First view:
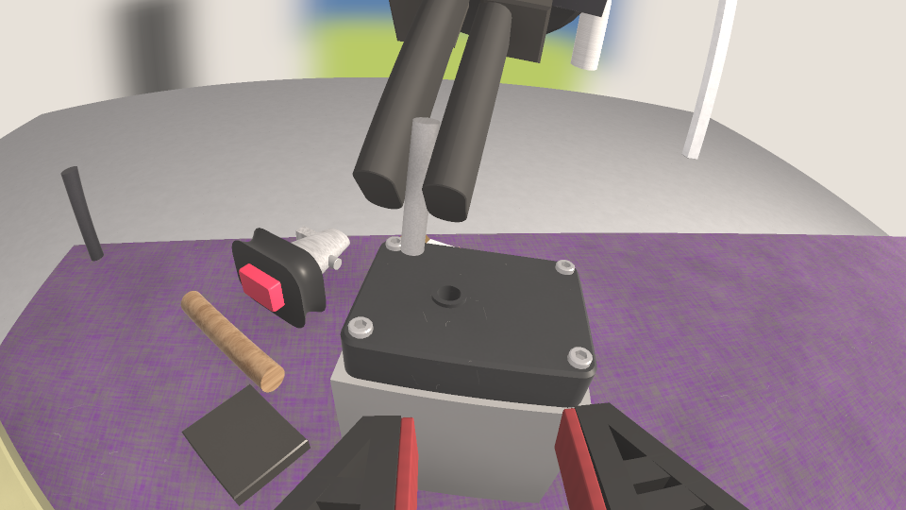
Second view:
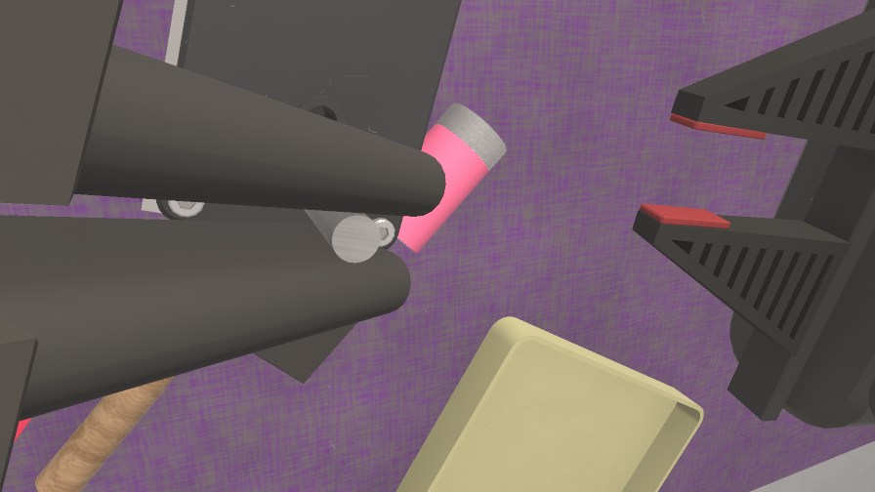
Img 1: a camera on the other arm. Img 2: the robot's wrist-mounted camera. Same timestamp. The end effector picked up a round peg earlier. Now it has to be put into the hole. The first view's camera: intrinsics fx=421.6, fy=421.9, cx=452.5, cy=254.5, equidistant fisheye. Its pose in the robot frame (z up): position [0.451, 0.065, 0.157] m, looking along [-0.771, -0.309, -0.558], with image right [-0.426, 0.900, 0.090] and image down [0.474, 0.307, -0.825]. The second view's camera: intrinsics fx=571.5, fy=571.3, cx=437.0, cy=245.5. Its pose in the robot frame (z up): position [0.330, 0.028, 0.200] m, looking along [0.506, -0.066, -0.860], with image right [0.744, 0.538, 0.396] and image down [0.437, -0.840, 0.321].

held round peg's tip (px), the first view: (412, 249)
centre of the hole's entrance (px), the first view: (449, 293)
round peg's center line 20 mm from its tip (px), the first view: (419, 184)
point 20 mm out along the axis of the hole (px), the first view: (455, 235)
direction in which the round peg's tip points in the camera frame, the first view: [-0.14, 0.84, 0.52]
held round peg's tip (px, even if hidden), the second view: (310, 188)
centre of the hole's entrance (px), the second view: (321, 122)
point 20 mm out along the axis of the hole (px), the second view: (345, 137)
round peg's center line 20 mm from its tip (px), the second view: (331, 211)
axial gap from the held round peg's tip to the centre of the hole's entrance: 12 mm
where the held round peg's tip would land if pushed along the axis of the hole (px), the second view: (298, 175)
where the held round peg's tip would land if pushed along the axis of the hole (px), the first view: (410, 283)
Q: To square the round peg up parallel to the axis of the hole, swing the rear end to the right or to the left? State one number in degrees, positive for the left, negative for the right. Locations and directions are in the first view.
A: +3
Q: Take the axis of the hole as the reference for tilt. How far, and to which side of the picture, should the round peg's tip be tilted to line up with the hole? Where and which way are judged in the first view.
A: 3° to the right
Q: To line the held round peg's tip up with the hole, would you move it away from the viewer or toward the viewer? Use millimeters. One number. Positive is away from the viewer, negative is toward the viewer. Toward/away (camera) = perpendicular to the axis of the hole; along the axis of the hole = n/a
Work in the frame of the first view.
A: -3
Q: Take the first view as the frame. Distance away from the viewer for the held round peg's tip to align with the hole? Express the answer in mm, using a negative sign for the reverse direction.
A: -3
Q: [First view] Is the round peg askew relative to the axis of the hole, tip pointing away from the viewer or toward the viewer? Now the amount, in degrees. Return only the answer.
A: 2 degrees toward
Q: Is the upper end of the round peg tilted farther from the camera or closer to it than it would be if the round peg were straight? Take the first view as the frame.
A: farther
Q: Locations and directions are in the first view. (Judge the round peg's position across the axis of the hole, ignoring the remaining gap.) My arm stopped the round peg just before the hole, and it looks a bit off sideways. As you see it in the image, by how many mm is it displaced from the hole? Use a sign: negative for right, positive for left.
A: +12 mm
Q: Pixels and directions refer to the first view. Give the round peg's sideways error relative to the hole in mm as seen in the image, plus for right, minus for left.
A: -12 mm
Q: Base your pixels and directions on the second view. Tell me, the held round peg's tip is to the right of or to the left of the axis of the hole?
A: left
